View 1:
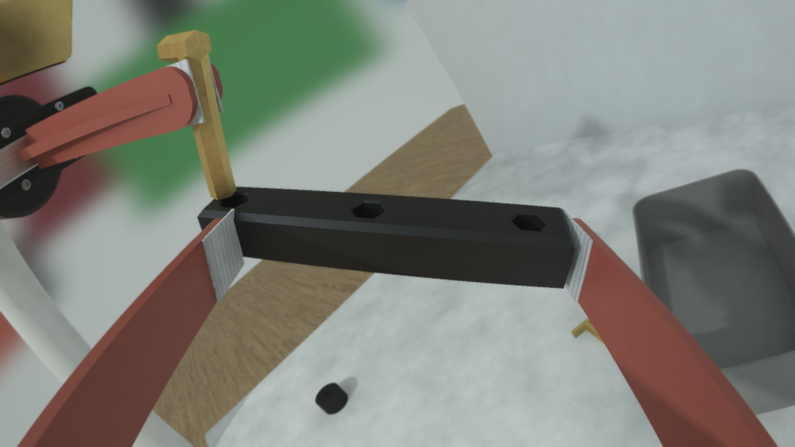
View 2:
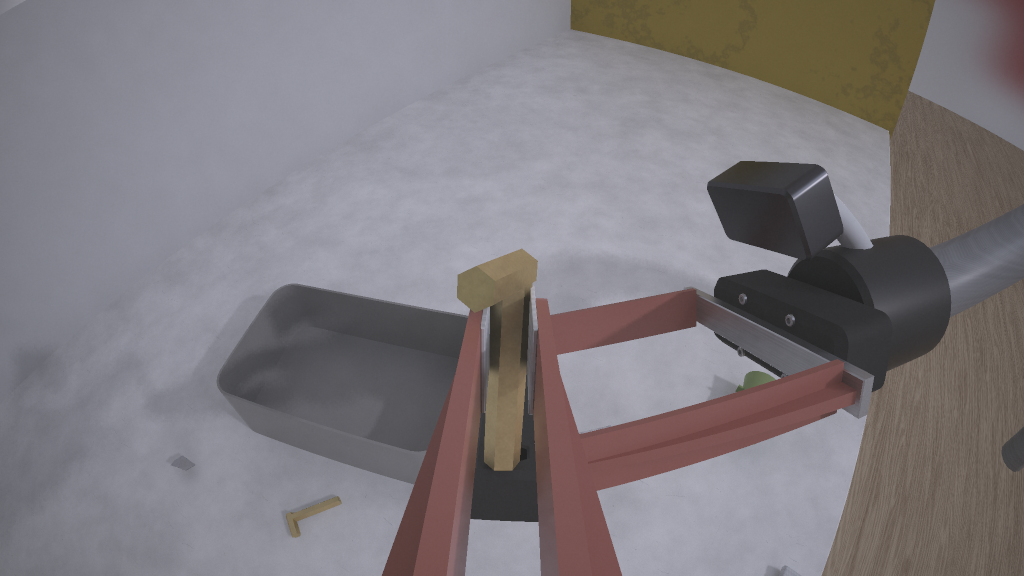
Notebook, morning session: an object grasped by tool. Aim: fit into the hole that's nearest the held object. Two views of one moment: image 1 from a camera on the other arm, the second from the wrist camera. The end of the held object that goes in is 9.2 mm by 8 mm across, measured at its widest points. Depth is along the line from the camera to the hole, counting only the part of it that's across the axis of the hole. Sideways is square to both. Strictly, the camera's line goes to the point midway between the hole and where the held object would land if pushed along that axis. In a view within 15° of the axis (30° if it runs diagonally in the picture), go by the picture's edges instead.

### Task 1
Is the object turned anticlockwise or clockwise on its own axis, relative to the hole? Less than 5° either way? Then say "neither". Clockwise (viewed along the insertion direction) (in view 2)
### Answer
Clockwise
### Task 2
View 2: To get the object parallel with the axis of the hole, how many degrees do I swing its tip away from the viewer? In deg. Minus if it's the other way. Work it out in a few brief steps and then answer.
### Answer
If it were straight, the object would be seen about 55° from end-on
It's seen about 55° from end-on
Its tail end leans 55 - 55 = 0°
Answer: 0
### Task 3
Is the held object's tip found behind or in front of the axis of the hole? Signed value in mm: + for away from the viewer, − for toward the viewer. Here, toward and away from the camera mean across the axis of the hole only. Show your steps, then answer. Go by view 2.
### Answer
View 2: tip at (501, 463), hole at (511, 451)
View 1: tip at (224, 194), hole at (234, 199)
Let g be the gap along the axis, d the offset away from view 2's camera, and s the offset to the right in view 2
s ≈ -2.3 mm
In view 2 it looks -3.2 mm out along the axis: 0.83 g + 0.55 d + 0.01 s = -3.2
In view 1 it looks 2.6 mm out along the axis: 0.9 g - 0.28 d - 0.34 s = 2.6
Solving: g = 0.2 mm, d = -6.0 mm
Answer: -6.0
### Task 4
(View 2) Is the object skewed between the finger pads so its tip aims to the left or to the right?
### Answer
Left
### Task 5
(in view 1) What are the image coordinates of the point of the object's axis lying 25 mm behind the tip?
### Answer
(206, 124)
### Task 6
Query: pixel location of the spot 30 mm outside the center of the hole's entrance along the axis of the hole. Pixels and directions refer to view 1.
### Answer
(213, 111)
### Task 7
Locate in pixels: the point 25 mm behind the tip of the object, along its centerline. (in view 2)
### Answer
(506, 376)
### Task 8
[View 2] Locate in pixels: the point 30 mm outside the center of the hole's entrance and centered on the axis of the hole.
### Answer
(518, 348)
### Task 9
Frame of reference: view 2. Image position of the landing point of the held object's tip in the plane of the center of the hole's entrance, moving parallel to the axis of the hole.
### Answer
(501, 463)
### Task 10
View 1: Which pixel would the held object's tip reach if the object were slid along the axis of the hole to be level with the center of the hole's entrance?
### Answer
(224, 195)
